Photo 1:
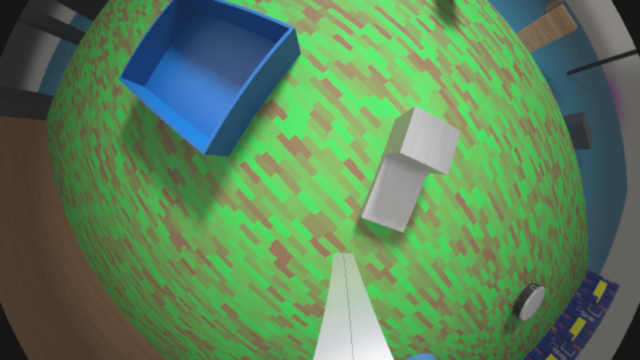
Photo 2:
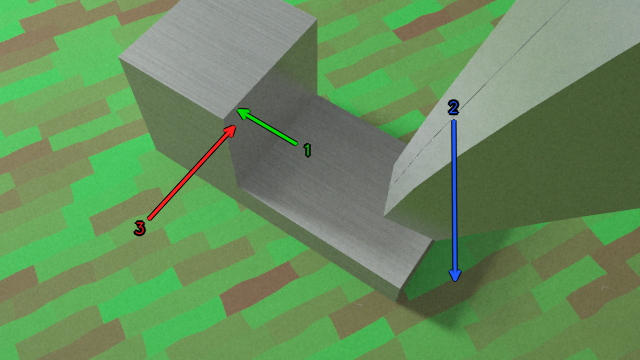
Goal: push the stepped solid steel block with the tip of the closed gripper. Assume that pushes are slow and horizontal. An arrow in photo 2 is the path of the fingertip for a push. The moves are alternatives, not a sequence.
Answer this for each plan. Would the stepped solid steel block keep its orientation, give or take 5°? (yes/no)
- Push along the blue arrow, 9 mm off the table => no
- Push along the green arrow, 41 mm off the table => no
